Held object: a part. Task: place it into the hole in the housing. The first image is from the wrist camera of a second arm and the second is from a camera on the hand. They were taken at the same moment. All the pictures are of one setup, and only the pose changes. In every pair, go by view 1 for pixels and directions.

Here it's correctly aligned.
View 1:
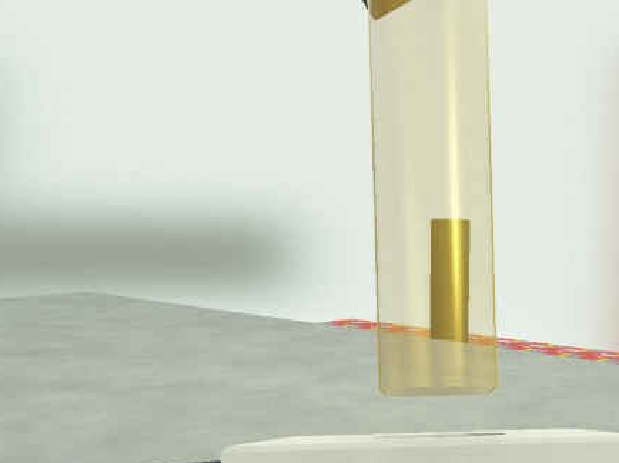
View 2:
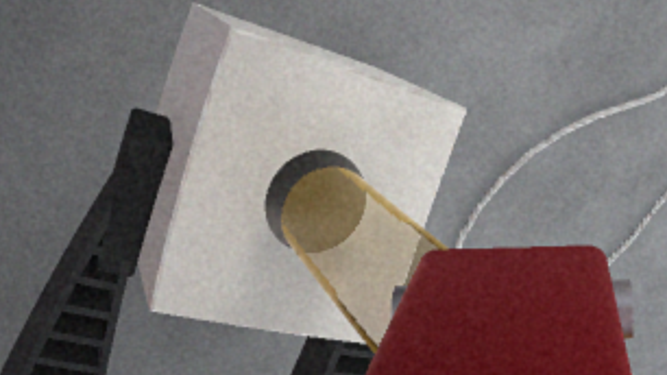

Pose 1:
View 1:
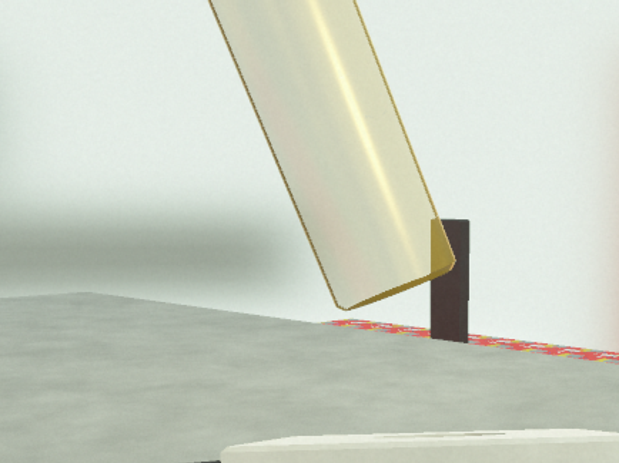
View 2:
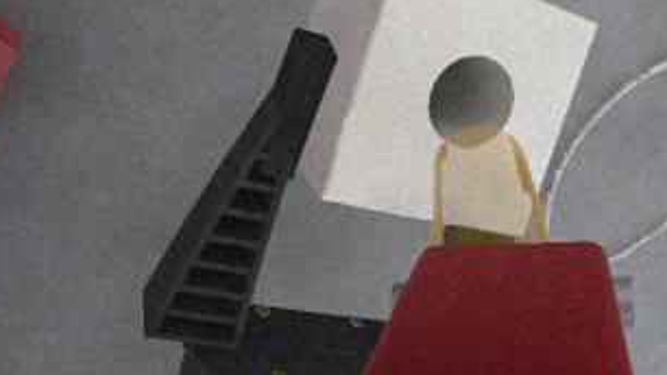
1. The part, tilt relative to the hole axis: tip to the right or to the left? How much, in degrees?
20° right

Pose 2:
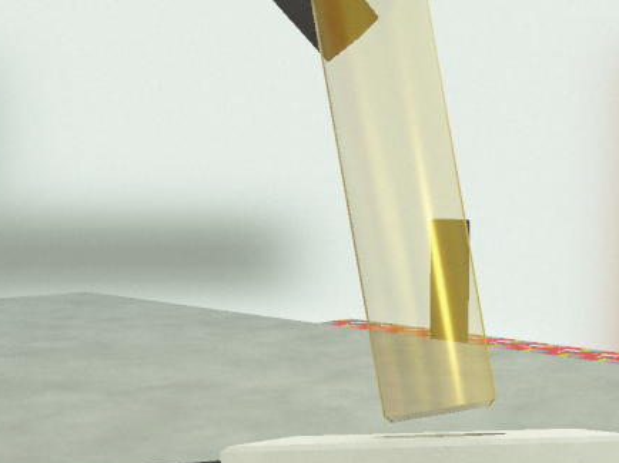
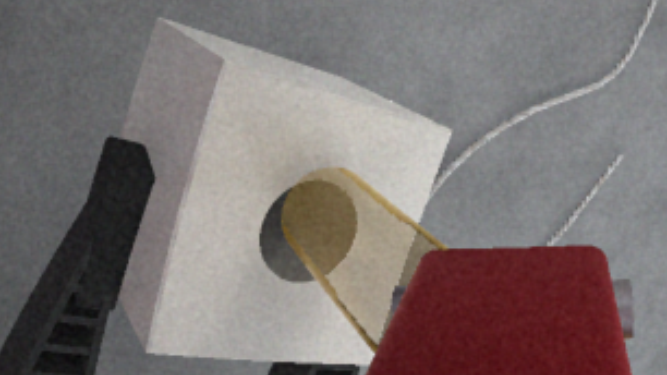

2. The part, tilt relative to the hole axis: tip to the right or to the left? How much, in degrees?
8° right

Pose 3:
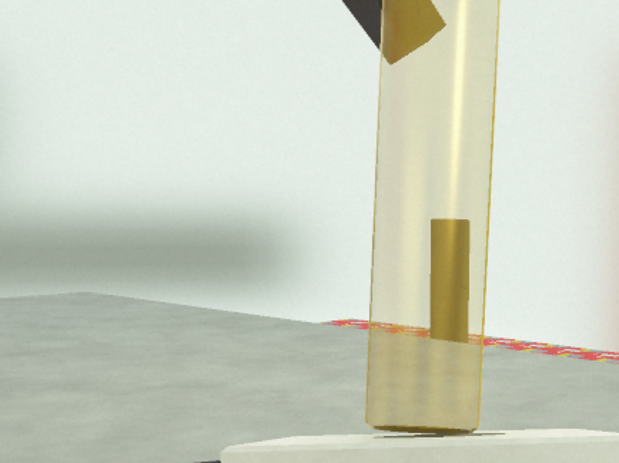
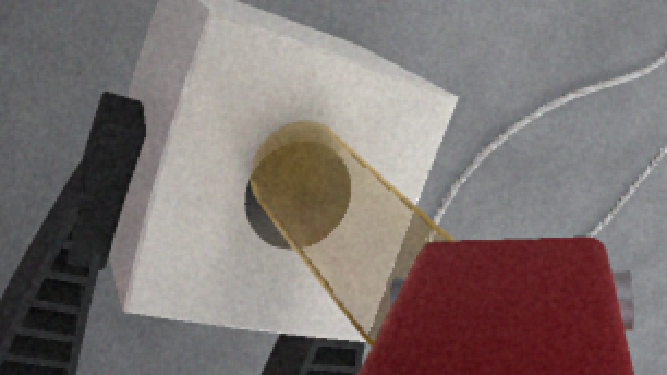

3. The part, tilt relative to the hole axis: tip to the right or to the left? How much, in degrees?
4° left

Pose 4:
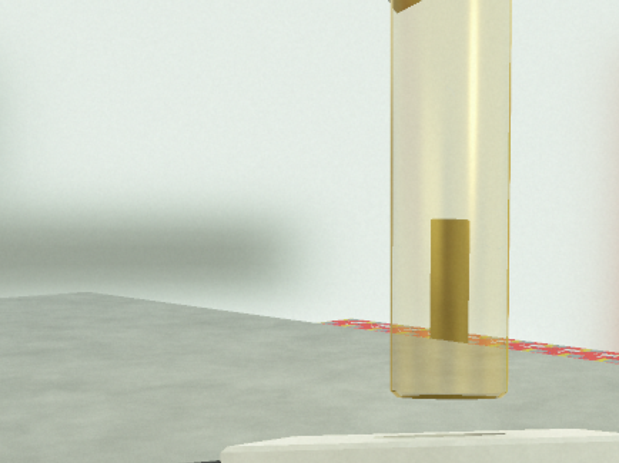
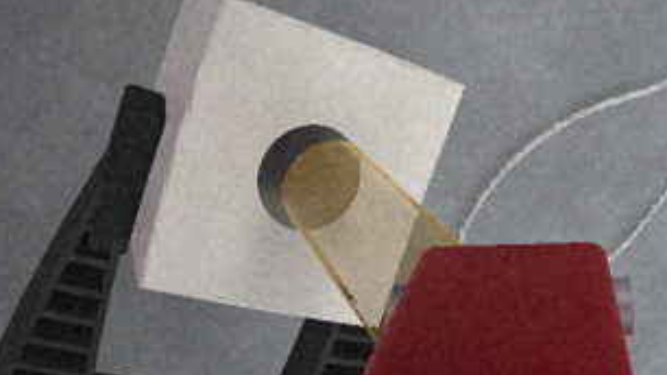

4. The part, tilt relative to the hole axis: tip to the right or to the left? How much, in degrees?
2° left

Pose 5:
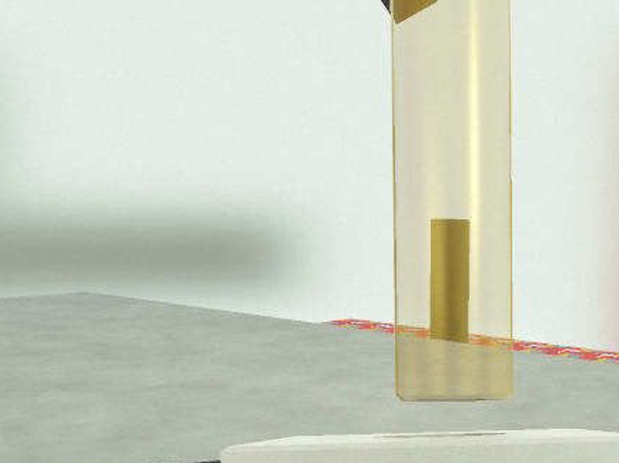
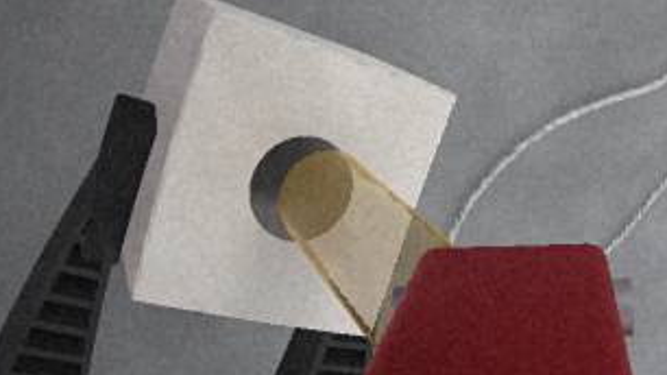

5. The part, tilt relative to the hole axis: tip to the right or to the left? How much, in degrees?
1° left
